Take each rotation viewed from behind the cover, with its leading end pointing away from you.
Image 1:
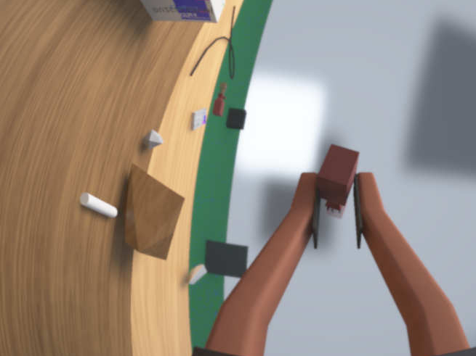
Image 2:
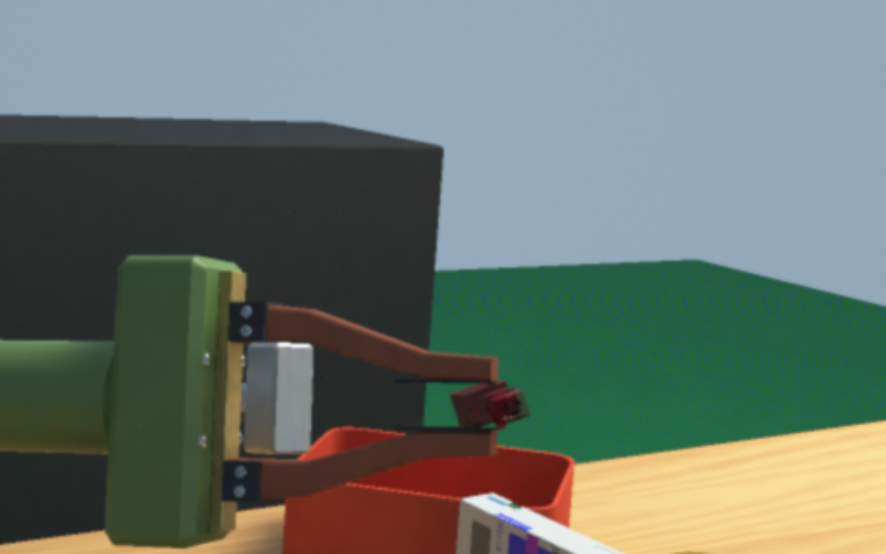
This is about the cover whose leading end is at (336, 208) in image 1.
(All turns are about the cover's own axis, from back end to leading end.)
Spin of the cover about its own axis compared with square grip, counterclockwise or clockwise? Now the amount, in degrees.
Clockwise, 19°
